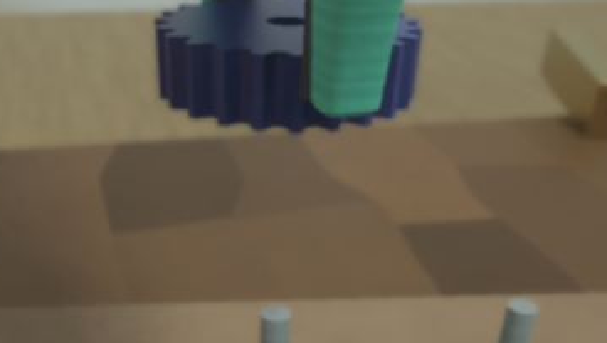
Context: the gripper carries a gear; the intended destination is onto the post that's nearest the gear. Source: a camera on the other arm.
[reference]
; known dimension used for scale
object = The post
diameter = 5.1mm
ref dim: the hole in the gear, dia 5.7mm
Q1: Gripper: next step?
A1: It's lined up and straight, so guide it straight on.
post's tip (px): (275, 313)
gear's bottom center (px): (285, 90)
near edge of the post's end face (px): (275, 321)
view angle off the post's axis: 58.3°
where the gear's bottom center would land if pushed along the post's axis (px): (275, 313)
